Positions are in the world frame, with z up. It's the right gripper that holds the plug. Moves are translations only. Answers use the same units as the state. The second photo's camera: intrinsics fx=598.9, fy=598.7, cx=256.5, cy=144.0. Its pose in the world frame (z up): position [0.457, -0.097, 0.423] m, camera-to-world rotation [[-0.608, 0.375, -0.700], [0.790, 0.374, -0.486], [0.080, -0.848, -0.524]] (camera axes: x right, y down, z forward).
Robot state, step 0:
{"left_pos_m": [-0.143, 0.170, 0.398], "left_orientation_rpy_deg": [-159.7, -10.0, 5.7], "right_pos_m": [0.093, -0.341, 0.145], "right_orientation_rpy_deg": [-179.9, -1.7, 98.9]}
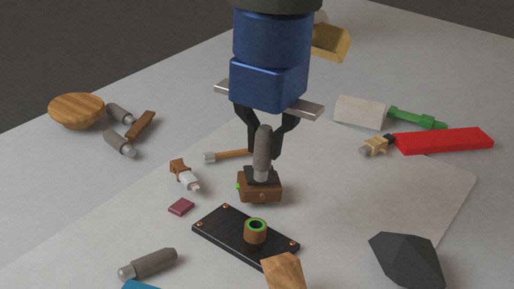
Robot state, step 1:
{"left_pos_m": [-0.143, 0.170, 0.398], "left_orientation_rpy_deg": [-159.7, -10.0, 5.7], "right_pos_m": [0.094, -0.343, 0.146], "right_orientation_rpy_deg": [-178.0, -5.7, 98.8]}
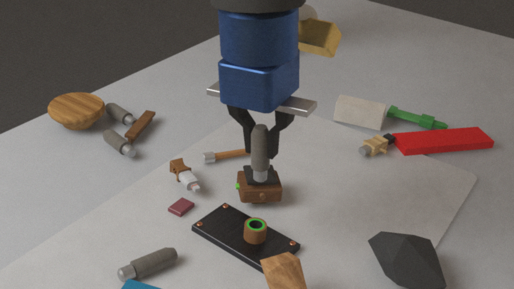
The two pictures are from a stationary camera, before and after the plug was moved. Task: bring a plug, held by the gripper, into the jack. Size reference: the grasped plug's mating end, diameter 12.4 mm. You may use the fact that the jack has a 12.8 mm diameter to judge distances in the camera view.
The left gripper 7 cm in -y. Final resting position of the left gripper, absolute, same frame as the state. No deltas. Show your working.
Now at [-0.143, 0.170, 0.398]
Move by [0.000, -0.070, 0.000]
x: -0.143 + 0.000 = -0.143
y: 0.170 - 0.070 = 0.100
z: 0.398 + 0.000 = 0.398
=> [-0.143, 0.100, 0.398]
